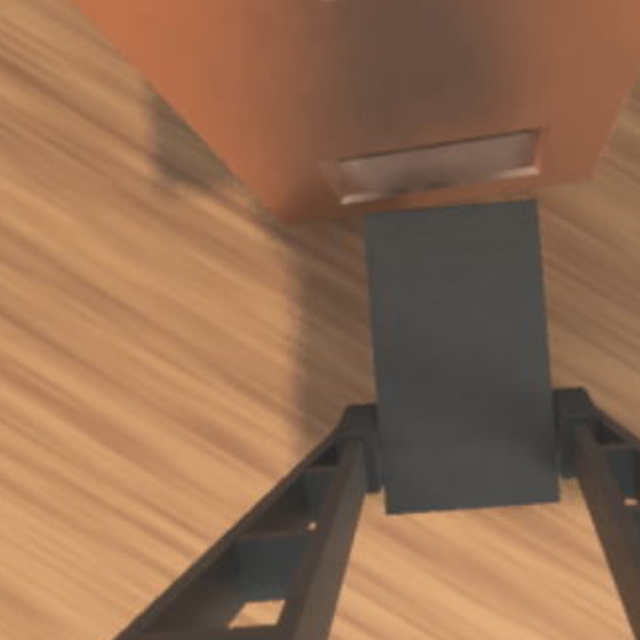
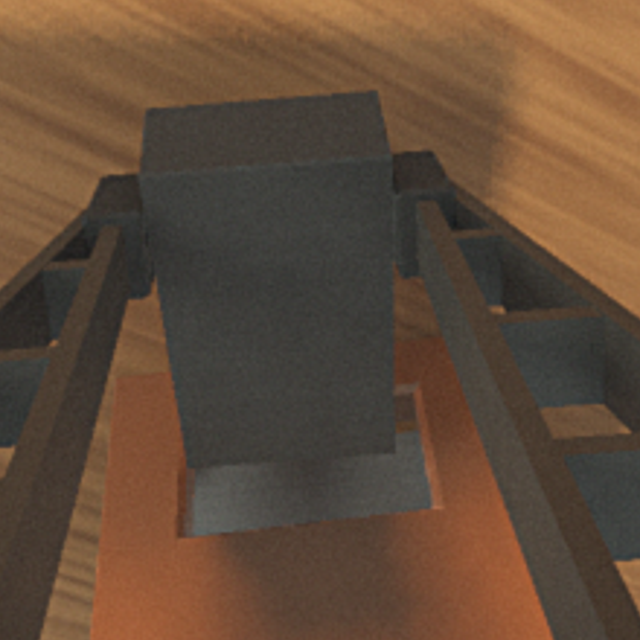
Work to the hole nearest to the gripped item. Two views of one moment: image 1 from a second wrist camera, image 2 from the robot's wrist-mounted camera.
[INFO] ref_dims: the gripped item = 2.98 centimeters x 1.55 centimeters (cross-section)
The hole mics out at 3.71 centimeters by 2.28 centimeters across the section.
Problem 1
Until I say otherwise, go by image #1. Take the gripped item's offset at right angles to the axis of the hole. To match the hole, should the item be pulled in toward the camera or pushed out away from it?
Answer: Pushed out
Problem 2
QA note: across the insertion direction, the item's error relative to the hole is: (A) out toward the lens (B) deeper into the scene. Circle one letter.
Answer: A
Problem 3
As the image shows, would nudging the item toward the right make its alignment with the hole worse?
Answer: Yes
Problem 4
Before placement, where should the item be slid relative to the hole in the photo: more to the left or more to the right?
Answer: It should be slid more to the left.
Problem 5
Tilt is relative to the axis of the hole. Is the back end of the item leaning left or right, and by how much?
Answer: Left, 4°
